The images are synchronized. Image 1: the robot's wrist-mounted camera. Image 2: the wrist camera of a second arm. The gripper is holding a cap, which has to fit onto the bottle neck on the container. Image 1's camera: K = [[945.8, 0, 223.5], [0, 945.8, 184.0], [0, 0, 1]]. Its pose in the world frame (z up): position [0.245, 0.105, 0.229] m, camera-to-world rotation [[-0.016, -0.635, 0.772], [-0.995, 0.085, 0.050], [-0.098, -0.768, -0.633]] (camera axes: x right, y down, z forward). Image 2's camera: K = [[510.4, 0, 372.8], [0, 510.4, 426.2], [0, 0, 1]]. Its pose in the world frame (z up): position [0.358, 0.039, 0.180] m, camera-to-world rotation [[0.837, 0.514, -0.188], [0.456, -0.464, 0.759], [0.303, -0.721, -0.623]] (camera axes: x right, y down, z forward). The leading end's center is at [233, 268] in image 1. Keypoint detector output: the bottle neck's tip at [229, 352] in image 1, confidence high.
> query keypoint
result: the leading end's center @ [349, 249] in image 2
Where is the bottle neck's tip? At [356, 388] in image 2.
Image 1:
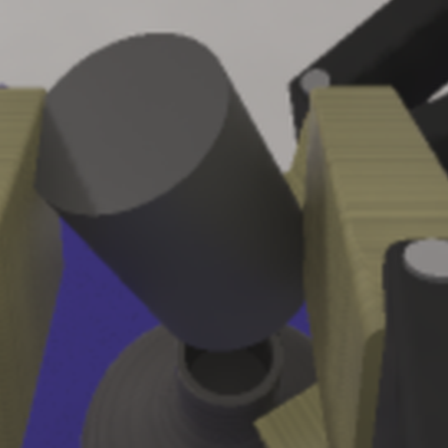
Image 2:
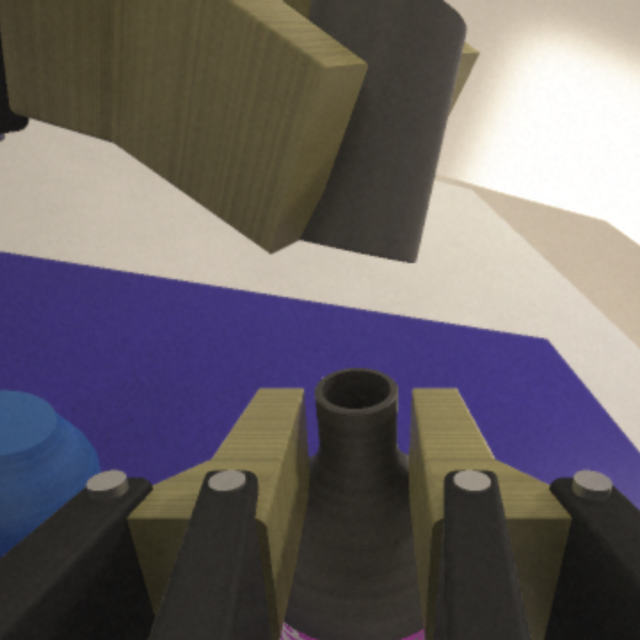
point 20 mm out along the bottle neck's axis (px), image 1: [231, 288]
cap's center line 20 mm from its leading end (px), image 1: [167, 177]
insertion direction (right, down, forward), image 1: [-0.01, 0.55, 0.84]
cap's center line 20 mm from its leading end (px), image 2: [375, 103]
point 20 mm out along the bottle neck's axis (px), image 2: [353, 285]
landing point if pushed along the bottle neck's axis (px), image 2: [354, 388]
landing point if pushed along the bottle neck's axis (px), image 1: [229, 355]
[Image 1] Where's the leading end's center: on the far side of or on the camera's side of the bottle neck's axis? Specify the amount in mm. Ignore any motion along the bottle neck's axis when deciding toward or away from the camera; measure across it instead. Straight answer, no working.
0.4 mm to the camera's side
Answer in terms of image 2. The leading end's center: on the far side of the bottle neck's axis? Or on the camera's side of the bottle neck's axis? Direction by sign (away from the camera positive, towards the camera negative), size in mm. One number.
0.1
